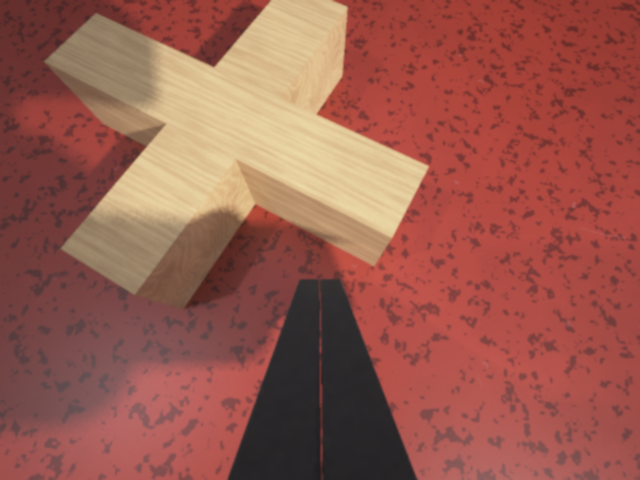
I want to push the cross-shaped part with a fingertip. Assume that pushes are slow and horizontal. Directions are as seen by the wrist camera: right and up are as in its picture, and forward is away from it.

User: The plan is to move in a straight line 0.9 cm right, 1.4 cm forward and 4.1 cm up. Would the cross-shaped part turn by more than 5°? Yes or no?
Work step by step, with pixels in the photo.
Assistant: The push goes from (320, 298) to (343, 185).
In the photo, it goes mostly up.
The center of mass is at (236, 140). Projected to the push's height, it's at (238, 145).
The push's line passes right of the center of mass.
Pushing up, right of the center of mass, turns it counterclockwise.
Answer: Yes

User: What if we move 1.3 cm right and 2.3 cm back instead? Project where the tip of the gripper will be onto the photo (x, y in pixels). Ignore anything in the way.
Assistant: (367, 314)
